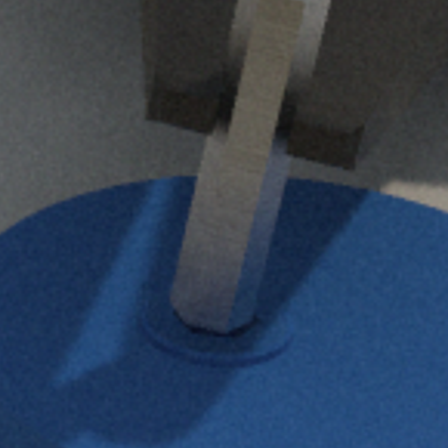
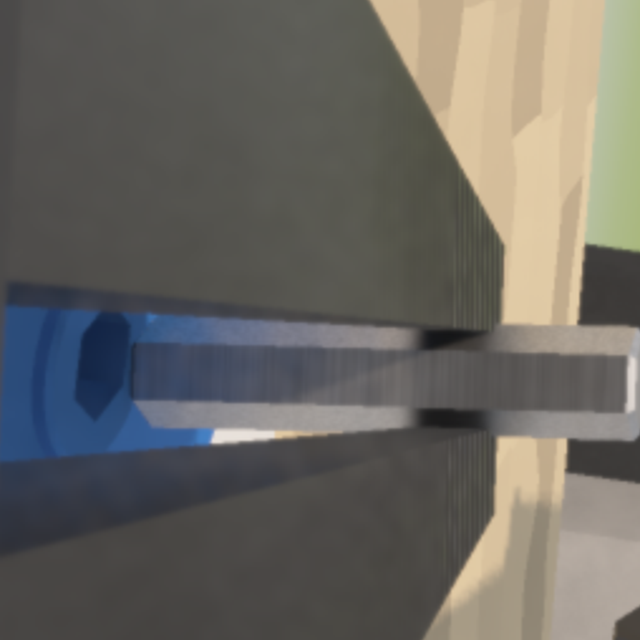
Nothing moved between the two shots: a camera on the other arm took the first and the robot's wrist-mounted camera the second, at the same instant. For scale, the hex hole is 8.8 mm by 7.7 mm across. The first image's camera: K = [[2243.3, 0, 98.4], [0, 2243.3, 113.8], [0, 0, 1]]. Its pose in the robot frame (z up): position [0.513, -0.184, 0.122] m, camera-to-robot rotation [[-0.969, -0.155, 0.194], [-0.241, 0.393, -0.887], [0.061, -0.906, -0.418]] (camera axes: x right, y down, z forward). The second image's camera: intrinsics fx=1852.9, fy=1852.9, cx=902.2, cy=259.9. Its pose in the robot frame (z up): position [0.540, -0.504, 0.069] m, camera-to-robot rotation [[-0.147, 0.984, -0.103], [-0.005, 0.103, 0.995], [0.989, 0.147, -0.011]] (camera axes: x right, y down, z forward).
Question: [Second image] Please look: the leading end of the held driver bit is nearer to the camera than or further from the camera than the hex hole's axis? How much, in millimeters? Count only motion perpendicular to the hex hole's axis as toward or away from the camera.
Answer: 3.3 mm further
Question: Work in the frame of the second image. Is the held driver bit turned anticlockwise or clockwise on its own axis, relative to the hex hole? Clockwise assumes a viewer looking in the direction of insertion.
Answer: Clockwise
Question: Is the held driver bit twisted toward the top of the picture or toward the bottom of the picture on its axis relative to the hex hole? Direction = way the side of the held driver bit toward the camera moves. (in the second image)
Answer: Up
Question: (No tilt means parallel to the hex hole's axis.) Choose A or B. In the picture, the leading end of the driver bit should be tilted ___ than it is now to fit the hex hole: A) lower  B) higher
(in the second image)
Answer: B
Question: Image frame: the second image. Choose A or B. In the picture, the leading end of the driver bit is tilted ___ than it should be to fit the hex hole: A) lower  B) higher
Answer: A
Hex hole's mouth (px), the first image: [216, 316]
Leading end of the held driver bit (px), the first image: [209, 314]
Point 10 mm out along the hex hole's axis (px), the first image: [225, 226]
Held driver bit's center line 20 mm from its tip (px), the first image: [252, 131]
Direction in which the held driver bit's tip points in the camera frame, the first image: [-0.18, 0.89, 0.42]
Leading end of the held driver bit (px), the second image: [148, 370]
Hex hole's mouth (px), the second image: [103, 360]
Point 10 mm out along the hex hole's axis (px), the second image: [243, 381]
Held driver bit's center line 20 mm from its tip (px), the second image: [425, 378]
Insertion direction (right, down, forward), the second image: [-0.99, -0.15, 0.01]
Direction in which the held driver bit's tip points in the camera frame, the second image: [-1.00, -0.03, 0.02]
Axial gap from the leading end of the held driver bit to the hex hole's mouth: 2.0 mm
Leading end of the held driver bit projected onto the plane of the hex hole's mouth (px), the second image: [121, 366]
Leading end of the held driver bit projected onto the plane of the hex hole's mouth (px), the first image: [207, 332]
